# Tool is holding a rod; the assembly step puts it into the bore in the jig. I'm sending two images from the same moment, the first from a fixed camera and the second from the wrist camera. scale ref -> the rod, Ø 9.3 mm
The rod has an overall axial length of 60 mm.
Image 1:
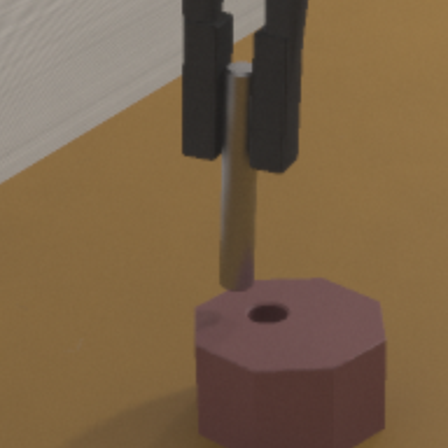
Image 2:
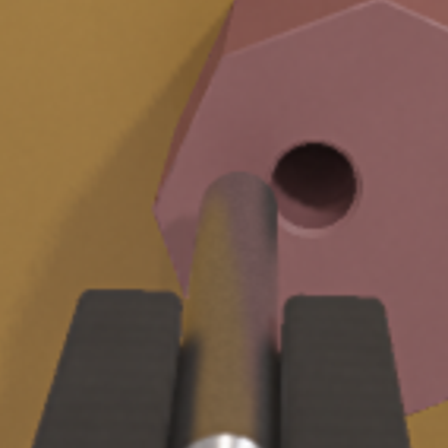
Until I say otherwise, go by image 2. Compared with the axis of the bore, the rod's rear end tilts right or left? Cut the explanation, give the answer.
Right
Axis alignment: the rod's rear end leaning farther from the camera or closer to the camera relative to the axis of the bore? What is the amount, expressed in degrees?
3° closer
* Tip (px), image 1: (236, 285)
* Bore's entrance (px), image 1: (267, 312)
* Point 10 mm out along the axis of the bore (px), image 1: (266, 279)
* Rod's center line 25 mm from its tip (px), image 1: (238, 198)
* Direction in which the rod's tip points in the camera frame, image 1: [-0.05, 0.84, 0.55]
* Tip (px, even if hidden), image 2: (238, 209)
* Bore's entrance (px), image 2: (313, 188)
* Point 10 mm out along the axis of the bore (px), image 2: (312, 224)
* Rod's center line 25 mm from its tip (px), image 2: (233, 301)
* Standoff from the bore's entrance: 6.6 mm
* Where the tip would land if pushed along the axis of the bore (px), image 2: (241, 186)
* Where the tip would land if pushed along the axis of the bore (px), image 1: (237, 307)
